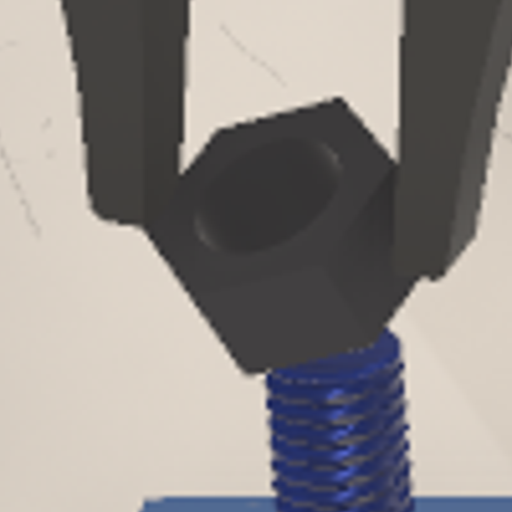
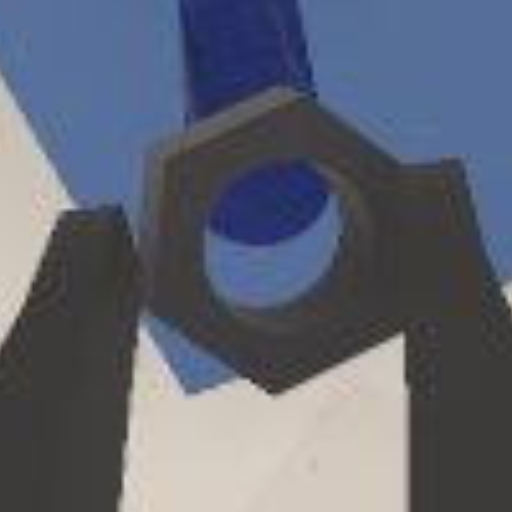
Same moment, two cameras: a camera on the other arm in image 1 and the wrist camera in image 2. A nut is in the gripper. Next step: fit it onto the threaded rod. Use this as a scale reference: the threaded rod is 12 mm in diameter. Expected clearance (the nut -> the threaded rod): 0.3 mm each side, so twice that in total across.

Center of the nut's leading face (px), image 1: (321, 277)
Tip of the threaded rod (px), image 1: (332, 345)
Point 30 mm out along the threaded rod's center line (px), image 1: (306, 5)
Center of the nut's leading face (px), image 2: (261, 227)
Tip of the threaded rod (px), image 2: (261, 193)
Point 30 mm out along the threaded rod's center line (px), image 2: (294, 449)
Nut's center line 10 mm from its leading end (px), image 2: (289, 246)
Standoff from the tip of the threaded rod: 7.0 mm
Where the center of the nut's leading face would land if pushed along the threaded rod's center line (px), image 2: (255, 176)
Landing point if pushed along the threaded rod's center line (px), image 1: (326, 354)

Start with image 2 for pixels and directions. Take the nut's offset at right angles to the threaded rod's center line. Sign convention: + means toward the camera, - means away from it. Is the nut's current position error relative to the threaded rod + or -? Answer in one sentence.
The error is +.

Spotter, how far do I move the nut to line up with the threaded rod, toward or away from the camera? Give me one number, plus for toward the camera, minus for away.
-1.7 mm

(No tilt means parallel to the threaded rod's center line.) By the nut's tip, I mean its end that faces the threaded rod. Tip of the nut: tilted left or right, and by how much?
Left by 10°

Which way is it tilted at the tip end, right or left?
left

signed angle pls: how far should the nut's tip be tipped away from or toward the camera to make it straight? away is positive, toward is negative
-27°
